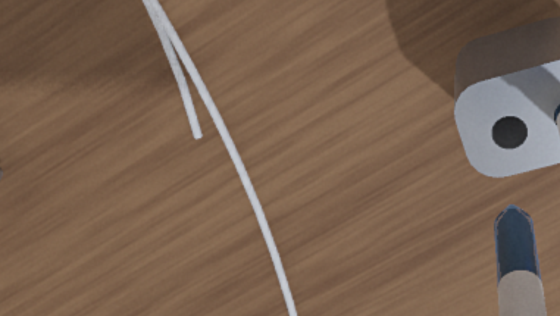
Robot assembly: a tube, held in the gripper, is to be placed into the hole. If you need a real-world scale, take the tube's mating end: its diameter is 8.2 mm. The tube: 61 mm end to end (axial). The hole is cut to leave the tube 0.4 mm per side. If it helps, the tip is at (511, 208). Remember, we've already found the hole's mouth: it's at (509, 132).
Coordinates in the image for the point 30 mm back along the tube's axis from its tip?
(520, 289)
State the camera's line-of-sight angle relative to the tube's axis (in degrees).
30 deg
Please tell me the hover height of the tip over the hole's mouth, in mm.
28.6 mm
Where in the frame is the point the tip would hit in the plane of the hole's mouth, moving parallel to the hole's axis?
(505, 151)
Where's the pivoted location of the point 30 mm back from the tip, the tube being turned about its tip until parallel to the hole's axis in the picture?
(520, 289)
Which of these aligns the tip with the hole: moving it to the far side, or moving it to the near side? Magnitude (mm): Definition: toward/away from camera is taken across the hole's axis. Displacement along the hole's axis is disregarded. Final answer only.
near side, 4.8 mm
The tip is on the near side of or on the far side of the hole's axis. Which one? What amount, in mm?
far side, 4.8 mm
